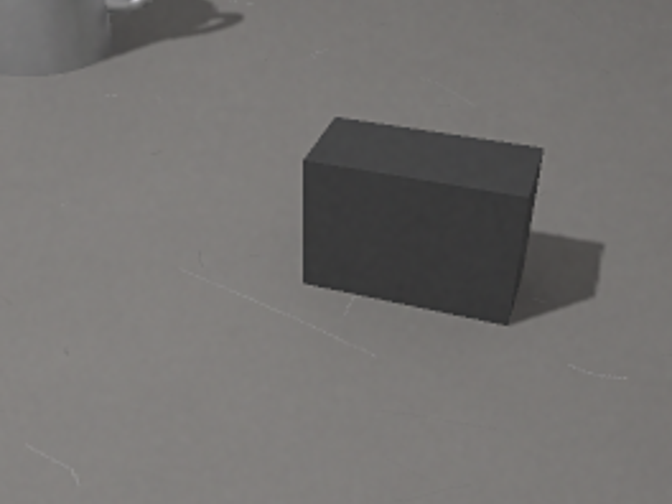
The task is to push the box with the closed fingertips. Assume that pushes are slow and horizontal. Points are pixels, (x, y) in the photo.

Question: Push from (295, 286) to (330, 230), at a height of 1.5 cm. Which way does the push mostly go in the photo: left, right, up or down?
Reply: up

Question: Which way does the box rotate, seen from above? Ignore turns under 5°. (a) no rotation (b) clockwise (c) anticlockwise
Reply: b
